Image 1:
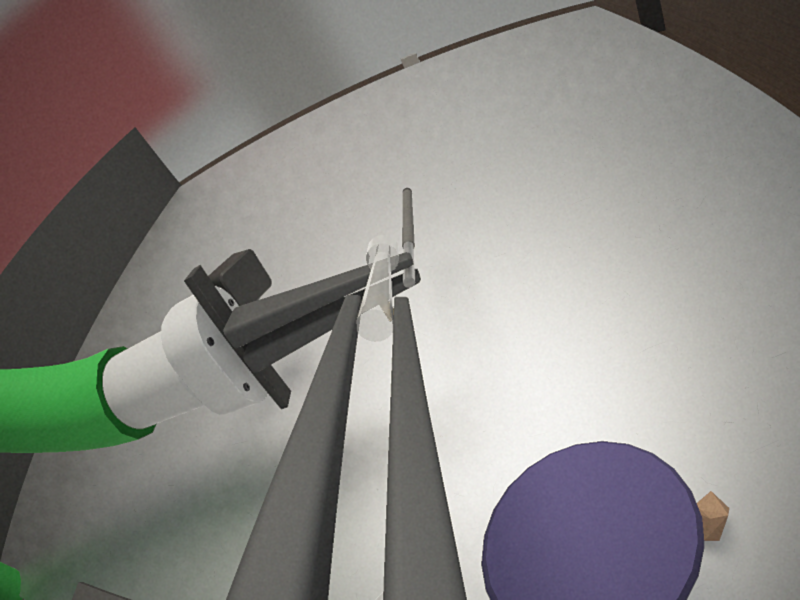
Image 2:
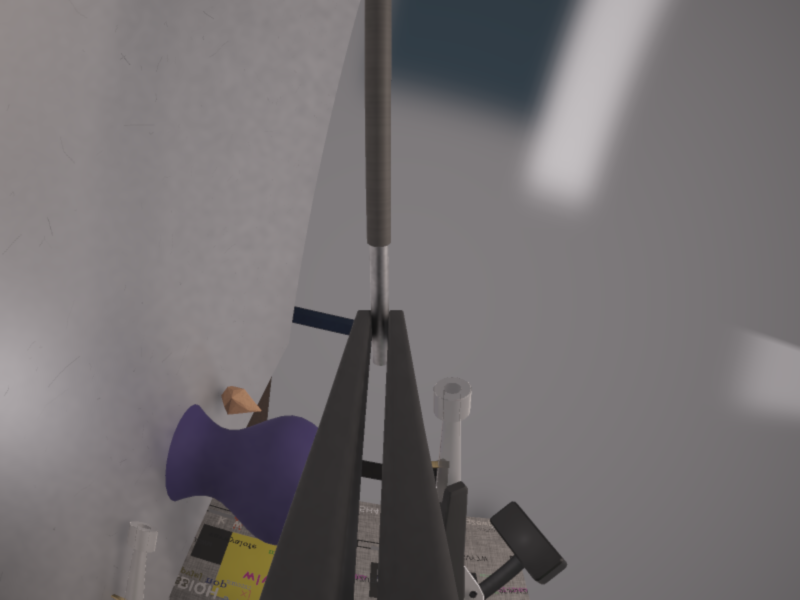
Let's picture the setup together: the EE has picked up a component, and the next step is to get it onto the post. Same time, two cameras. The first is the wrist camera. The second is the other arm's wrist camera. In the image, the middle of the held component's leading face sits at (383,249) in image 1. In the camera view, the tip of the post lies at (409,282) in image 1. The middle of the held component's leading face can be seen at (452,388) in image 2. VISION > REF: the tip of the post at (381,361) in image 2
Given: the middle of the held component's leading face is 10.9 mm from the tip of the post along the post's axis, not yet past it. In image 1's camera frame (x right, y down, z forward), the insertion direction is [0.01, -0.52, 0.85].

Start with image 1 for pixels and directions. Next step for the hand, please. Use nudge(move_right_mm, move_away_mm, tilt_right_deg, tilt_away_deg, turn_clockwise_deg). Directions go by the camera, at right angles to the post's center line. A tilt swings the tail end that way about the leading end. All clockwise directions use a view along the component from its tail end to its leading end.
nudge(12.2, 22.2, 0, 3, 0)
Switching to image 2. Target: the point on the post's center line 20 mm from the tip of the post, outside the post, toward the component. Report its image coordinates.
(382,405)
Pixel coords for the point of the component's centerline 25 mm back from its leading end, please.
(450,437)
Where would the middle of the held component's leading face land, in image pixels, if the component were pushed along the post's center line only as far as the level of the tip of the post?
(454,363)
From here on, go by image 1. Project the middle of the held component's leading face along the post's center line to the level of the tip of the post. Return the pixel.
(384,239)
